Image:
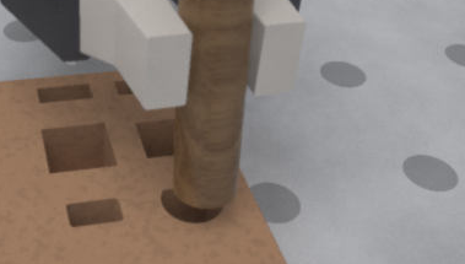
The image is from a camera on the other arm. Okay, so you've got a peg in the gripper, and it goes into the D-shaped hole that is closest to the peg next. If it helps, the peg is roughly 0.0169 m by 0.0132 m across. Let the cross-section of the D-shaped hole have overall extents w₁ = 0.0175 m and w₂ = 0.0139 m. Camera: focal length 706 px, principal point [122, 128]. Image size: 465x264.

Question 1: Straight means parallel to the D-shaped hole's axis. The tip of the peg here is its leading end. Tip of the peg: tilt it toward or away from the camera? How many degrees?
Away, 6°

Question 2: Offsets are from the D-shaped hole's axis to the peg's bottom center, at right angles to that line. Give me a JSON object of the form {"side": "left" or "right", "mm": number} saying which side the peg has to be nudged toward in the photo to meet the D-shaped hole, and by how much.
{"side": "left", "mm": 3}

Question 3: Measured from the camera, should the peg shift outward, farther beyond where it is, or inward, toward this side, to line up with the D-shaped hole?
Outward

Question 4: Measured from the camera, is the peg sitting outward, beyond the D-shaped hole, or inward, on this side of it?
Inward

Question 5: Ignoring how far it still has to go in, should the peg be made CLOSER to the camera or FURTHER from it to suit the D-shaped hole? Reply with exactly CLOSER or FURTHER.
FURTHER

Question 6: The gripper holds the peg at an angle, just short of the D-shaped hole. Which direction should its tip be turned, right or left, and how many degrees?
Left, 4 degrees

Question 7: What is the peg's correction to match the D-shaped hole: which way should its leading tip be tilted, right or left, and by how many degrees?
Left, 4 degrees
